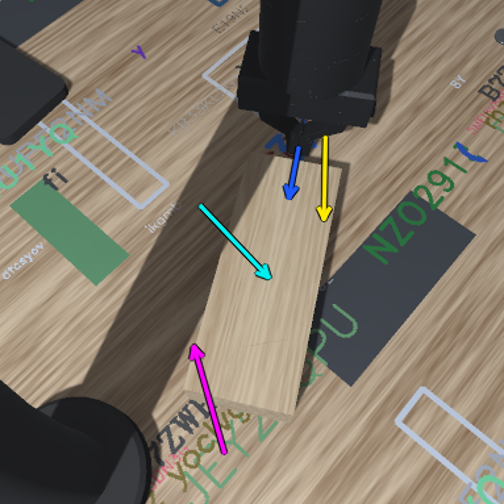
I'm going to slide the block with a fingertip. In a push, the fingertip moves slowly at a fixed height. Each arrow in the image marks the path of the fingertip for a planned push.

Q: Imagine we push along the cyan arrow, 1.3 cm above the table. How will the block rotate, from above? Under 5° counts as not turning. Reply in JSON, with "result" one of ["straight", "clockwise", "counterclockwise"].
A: {"result": "clockwise"}
